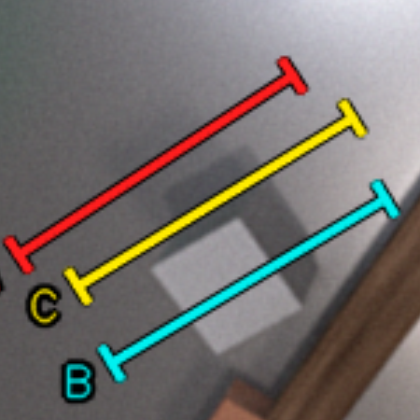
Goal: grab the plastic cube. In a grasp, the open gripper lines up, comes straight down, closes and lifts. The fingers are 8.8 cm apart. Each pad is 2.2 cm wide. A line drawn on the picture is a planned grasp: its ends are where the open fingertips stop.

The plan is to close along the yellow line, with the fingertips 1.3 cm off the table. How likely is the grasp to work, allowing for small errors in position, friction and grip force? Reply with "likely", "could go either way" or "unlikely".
likely
